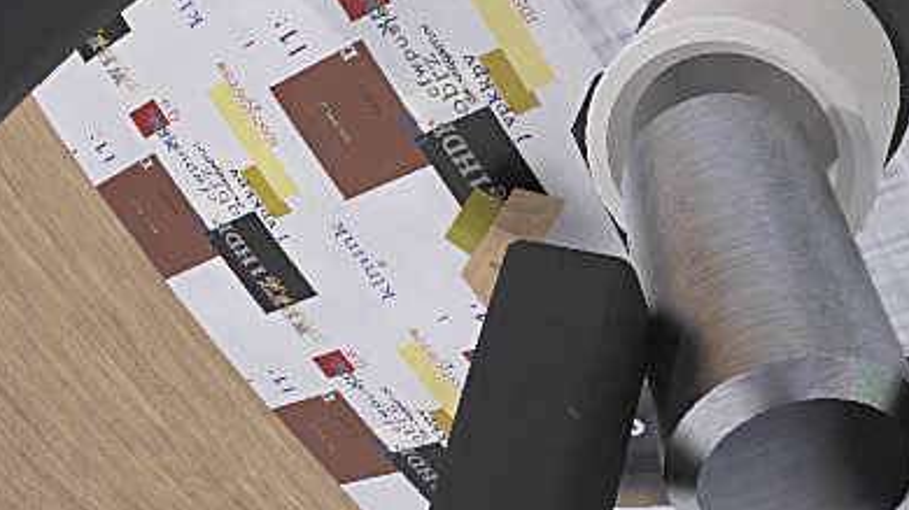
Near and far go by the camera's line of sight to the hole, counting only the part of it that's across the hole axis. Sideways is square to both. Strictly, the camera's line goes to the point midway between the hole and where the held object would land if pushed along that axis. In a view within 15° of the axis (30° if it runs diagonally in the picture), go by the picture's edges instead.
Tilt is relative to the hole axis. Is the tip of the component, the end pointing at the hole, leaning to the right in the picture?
No
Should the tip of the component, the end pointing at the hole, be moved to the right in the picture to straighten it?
Yes
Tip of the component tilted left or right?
Left
